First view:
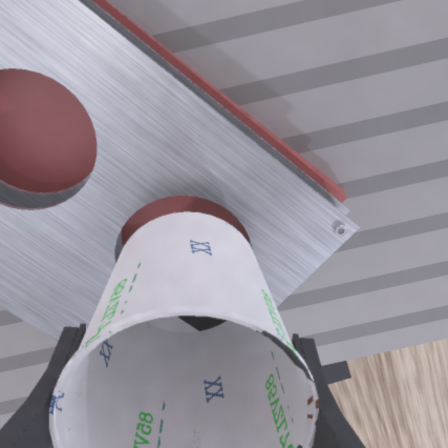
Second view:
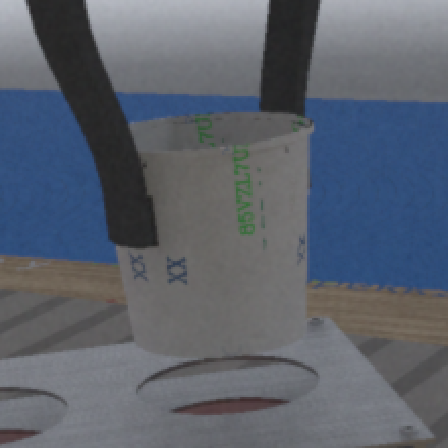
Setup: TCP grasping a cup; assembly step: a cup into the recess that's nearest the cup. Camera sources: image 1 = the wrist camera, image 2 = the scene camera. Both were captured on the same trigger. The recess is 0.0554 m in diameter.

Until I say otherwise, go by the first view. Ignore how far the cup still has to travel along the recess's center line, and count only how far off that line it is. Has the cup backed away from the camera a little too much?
No
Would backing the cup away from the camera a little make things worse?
No
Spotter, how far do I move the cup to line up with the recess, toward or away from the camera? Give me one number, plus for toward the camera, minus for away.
-2.5 mm
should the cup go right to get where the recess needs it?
no
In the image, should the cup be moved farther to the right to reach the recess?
No
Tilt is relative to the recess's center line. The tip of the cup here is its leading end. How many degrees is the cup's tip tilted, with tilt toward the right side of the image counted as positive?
-2°
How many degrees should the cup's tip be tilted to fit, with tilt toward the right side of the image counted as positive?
2°
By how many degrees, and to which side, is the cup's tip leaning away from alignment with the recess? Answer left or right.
2 degrees, left
